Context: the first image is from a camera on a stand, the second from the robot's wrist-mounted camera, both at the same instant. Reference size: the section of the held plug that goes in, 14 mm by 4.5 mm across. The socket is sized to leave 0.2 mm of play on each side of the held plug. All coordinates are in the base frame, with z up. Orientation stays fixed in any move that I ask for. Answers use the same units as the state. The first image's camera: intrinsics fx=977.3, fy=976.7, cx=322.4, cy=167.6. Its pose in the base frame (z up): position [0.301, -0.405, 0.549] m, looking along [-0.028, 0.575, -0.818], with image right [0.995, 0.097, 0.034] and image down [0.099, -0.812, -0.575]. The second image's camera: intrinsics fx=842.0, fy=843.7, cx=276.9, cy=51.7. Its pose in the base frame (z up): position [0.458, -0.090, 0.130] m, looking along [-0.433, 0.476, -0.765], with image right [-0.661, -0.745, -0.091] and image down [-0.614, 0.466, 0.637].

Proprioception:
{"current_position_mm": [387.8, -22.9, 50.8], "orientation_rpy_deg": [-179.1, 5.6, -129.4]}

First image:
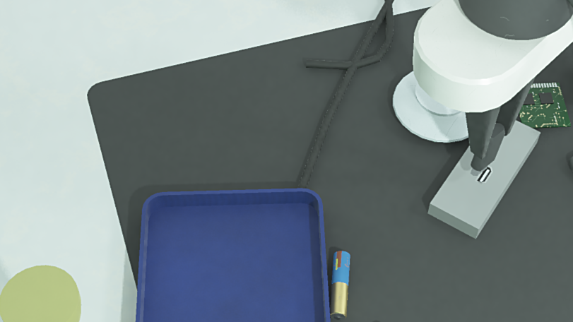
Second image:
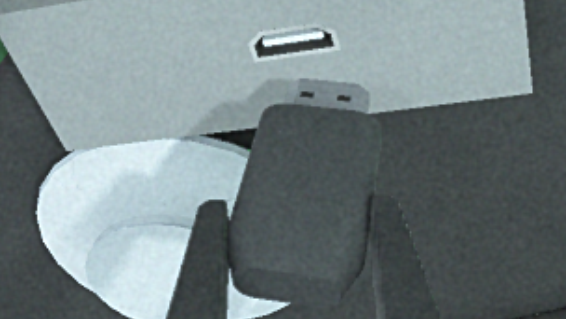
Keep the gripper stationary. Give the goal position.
[387.8, -22.9, 50.8]
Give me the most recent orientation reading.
[-179.1, 5.6, -129.4]
